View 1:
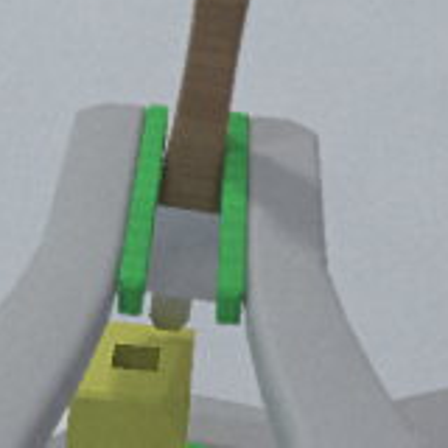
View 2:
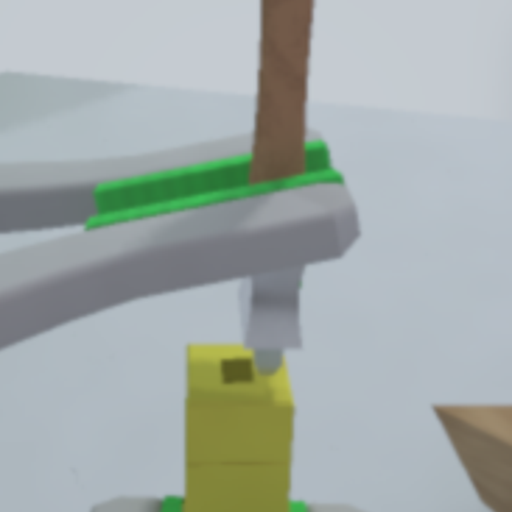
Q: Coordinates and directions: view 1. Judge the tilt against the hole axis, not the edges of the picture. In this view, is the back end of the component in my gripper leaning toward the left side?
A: No
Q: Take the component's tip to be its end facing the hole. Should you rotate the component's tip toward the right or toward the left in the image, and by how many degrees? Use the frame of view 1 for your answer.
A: Toward the right, 4°
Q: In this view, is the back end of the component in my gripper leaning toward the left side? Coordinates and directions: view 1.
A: No
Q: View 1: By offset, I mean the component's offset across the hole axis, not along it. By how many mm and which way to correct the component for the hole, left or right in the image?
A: 3 mm left
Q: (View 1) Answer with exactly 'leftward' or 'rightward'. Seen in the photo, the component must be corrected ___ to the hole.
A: leftward
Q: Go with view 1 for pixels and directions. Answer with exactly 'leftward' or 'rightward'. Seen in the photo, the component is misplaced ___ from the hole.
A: rightward
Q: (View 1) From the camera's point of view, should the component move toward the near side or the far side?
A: Toward the near side.
